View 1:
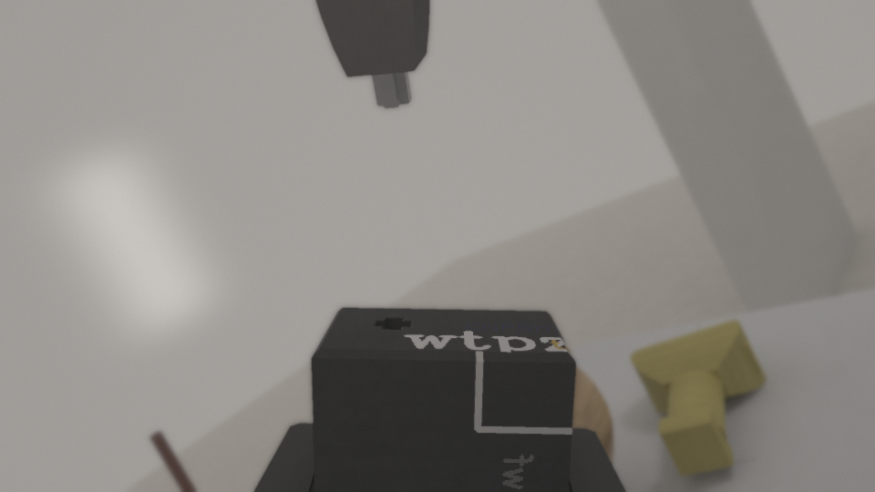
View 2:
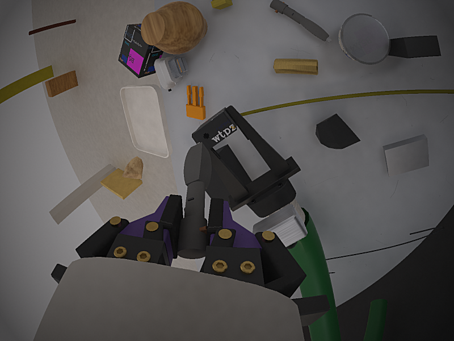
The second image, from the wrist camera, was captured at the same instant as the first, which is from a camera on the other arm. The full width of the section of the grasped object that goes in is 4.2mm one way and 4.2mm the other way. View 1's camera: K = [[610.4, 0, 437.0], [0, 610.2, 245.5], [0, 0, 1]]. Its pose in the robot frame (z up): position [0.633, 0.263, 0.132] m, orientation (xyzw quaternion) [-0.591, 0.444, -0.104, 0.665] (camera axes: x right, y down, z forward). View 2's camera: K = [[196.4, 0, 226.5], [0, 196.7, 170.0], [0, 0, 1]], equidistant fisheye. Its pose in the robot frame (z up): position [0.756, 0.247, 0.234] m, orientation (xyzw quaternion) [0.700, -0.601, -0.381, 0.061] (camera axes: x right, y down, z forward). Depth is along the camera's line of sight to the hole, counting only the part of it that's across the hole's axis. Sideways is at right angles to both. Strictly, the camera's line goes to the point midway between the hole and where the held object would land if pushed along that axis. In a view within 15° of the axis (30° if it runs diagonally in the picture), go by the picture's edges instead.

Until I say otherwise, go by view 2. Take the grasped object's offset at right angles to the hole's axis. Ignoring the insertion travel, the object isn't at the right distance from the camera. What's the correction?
Move it farther from the camera.

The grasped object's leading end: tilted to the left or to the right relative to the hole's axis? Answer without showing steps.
Left

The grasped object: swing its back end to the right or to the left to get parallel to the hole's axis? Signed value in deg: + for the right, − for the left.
-13

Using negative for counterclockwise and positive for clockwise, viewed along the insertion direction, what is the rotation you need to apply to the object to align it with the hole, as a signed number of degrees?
-10°

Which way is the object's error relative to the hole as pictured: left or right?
Left

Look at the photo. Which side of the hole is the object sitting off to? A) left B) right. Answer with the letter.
A

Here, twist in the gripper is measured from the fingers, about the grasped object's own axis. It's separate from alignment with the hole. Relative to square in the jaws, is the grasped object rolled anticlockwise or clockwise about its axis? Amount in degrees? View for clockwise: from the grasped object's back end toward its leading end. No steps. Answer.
Anticlockwise, 31°

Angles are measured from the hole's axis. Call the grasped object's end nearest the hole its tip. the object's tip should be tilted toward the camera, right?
no
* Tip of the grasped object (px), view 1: (394, 103)
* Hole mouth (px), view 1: (393, 323)
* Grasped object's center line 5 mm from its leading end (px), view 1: (388, 63)
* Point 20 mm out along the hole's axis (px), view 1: (392, 174)
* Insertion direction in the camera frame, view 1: [-0.01, 0.98, 0.21]
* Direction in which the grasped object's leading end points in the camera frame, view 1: [0.13, 0.86, 0.50]
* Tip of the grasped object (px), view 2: (200, 144)
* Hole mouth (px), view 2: (206, 136)
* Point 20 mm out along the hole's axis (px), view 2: (202, 142)
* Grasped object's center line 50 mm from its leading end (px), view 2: (194, 206)
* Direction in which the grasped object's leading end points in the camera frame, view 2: [-0.05, -0.68, 0.73]
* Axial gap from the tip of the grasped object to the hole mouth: 28.9 mm
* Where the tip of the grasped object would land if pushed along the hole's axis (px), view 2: (205, 134)
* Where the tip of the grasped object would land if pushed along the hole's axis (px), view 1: (395, 320)
